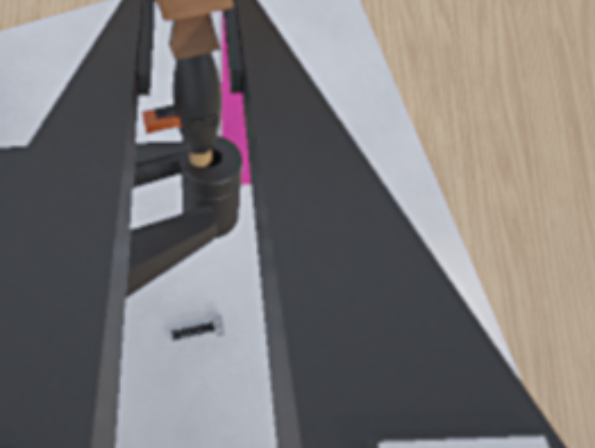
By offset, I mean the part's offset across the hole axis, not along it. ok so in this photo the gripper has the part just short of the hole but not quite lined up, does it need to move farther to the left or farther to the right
farther to the right

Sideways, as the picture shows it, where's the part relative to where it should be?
Too far left

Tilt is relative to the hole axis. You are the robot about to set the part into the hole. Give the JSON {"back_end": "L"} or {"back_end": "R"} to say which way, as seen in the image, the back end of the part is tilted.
{"back_end": "L"}

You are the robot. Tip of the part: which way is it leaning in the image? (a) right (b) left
a

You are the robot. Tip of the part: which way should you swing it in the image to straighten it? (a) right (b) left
b
